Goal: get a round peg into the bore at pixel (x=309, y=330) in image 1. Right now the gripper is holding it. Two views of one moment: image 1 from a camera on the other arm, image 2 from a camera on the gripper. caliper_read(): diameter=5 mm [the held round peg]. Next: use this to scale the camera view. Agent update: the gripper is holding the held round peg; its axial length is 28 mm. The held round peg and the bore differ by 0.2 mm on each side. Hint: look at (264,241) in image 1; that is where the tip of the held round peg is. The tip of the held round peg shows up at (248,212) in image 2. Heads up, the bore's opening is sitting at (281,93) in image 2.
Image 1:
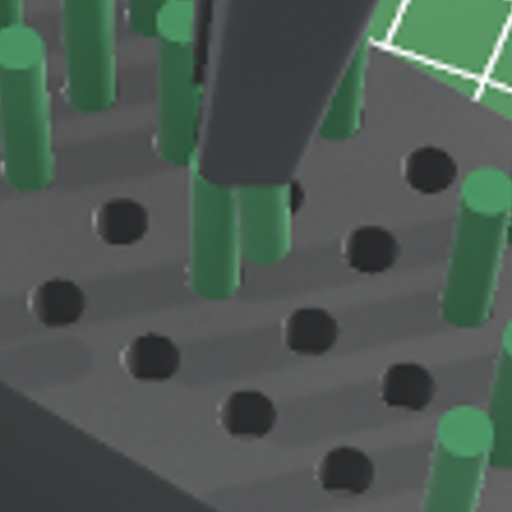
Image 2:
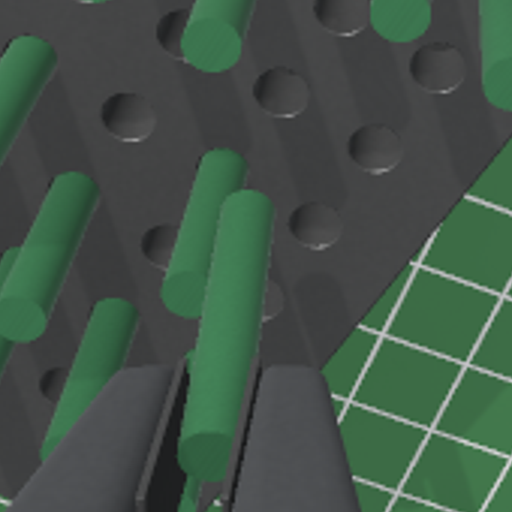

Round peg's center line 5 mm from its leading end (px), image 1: (262,213)
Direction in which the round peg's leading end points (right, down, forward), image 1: [0.05, 0.32, 0.95]
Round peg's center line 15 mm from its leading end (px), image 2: (230,328)
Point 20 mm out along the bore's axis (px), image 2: (254,209)
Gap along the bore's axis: 13 mm
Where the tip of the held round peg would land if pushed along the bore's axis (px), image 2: (266,134)
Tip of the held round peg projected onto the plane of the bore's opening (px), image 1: (260,316)
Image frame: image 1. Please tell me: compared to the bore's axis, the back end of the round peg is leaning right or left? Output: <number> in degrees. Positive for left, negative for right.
+4
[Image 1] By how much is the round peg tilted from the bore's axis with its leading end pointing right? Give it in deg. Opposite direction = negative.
+4
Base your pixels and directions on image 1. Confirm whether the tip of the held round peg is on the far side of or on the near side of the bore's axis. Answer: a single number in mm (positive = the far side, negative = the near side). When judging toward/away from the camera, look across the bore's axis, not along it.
+1
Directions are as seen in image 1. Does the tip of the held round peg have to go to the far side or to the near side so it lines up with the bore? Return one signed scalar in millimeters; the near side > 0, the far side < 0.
+1
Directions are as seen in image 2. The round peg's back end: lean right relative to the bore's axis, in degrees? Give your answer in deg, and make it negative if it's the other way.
+3
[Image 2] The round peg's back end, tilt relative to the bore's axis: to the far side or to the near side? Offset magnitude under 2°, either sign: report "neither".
Far side
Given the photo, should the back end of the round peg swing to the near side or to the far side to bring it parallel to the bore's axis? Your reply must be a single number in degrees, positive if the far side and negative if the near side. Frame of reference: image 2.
-3
